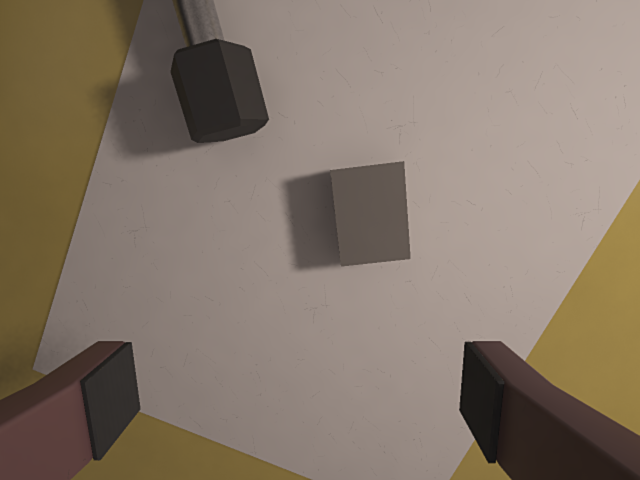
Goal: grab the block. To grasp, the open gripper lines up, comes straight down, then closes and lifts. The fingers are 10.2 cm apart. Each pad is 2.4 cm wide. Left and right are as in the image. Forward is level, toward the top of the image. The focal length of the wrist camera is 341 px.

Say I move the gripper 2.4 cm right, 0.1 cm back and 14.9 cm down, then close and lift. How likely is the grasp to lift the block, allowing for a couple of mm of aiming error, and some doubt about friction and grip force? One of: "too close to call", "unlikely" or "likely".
likely

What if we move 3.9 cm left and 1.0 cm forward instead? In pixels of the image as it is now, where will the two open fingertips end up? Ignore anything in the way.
[11, 346] and [336, 346]

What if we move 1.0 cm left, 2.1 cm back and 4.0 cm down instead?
[169, 364] and [400, 364]

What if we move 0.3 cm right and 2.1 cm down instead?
[175, 342] and [447, 342]
